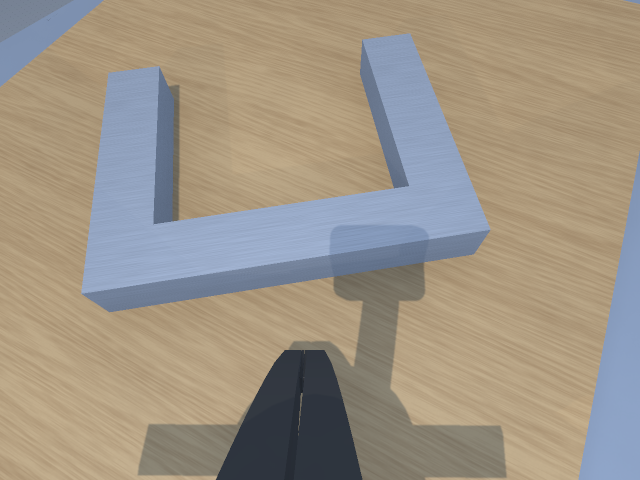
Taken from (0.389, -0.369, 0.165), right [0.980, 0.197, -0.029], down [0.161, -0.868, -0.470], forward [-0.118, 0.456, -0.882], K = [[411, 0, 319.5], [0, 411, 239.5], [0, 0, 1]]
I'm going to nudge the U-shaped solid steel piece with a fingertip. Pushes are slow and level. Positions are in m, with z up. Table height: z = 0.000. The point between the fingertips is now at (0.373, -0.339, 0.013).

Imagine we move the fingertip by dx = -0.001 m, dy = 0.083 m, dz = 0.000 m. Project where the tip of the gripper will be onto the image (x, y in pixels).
(342, 175)

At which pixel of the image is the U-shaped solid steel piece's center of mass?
(280, 181)

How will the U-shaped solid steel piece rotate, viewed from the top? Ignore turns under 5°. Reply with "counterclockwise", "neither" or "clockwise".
counterclockwise

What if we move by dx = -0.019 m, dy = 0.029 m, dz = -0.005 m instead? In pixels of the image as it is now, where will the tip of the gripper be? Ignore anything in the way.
(275, 280)
